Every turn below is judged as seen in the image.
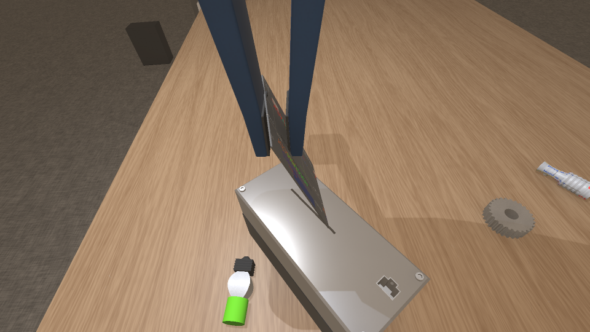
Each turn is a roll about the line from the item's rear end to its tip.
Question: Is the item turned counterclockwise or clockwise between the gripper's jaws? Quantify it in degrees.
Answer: counterclockwise, 9.9°

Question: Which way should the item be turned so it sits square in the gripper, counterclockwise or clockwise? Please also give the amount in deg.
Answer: clockwise, 9.9°
